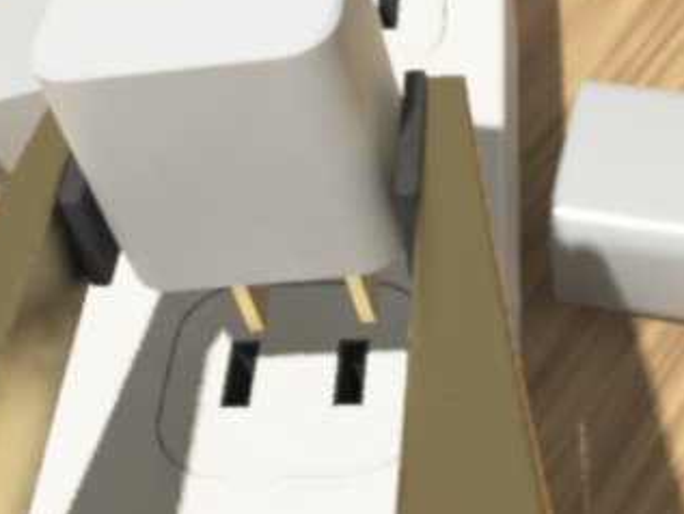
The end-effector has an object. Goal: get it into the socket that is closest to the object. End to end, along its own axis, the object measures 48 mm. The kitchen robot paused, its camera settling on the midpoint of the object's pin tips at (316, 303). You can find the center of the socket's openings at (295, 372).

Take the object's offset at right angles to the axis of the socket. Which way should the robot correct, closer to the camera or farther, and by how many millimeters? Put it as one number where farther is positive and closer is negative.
-2.8 mm
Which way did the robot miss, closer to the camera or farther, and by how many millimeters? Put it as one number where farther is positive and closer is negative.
+2.8 mm
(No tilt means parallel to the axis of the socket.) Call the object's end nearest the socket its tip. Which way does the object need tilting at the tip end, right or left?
Left
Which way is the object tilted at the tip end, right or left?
Right
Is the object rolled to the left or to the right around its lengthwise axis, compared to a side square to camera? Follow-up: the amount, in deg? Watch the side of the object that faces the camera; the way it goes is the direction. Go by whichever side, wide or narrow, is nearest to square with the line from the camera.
24 degrees left
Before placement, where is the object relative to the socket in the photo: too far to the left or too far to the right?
It's too far to the right.
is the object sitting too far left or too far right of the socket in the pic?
too far right
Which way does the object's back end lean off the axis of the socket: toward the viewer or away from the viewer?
Away
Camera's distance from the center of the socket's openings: 17.1 cm
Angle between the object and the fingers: 90 degrees
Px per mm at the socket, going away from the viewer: 7.8
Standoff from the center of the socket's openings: 0.0069 m
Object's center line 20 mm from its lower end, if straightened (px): (289, 185)
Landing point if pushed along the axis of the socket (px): (325, 340)
